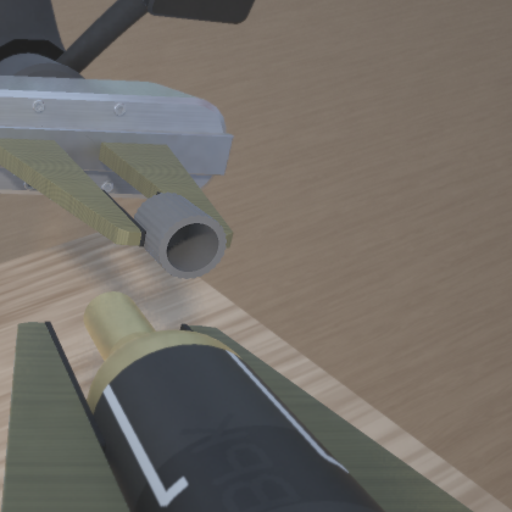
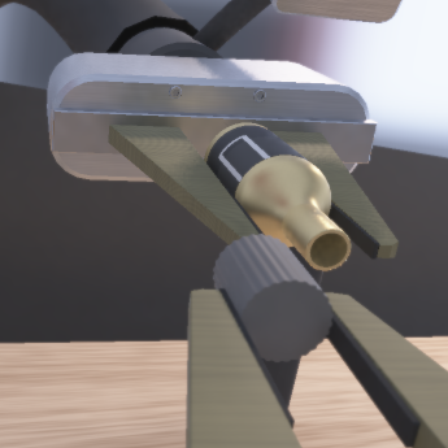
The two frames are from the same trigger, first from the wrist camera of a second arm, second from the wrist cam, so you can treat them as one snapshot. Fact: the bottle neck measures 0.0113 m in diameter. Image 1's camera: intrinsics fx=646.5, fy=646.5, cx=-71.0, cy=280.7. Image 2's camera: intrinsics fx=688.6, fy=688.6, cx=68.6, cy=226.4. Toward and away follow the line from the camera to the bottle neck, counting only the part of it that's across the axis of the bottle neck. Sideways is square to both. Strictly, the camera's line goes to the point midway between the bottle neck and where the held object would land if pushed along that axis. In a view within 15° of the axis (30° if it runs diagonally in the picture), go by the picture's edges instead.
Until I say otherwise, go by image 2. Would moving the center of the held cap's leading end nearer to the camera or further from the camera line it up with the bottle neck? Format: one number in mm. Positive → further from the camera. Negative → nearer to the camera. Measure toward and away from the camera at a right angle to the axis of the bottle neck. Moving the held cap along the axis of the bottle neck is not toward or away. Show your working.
Image 2: leading end at [253, 271], bottle neck at [328, 250]
Image 1: leading end at [192, 247], bottle neck at [109, 315]
Let g be the gap along the axis, d the offset away from image 2's camera, and s the offset to the right in image 2
s ≈ -15.6 mm
In image 2 it looks -6.4 mm out along the axis: 0.55 g + 0.83 d + 0.07 s = -6.4
In image 1 it looks 25.6 mm across the axis (right is positive): -0.99 d - 0.15 s = 25.6
Solving: g = 25.8 mm, d = -23.5 mm
Final answer: 23.5
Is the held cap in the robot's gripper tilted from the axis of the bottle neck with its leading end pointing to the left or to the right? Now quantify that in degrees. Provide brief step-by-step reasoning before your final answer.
Leading end at [253, 271]
20 mm back along its center line: [285, 321]
If it were straight, that would be at [286, 320]
The difference has a component of 1.3 px to the left
At about 5.67 px/mm, that's 1.3 / 5.67 = 0.2 mm
Its tail end leans asin(0.2 / 20) = 1° that way, so its leading end points to the right
Final answer: right, 1 deg
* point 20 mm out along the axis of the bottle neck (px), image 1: [85, 277]
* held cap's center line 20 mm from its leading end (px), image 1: [163, 222]
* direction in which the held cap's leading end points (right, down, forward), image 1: [0.03, 0.40, -0.92]
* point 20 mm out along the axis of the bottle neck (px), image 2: [364, 287]
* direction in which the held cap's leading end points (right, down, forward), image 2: [-0.04, -0.38, 0.92]
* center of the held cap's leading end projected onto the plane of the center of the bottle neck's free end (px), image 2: [221, 224]
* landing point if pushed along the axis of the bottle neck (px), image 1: [243, 292]
